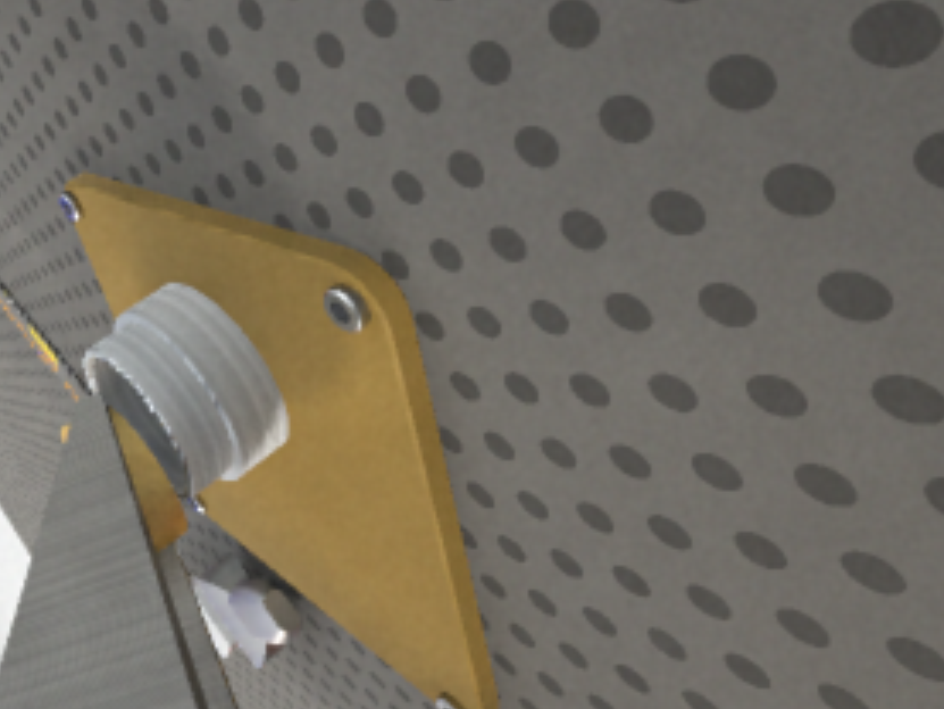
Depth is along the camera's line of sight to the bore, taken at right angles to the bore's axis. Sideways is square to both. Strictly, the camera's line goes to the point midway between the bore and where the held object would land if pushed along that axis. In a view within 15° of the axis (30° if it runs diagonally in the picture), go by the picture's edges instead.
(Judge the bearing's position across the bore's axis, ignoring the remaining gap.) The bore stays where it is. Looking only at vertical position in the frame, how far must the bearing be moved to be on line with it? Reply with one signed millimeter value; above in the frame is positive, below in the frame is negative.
+6 mm
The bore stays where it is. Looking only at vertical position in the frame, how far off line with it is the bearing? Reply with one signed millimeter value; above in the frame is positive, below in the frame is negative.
-6 mm
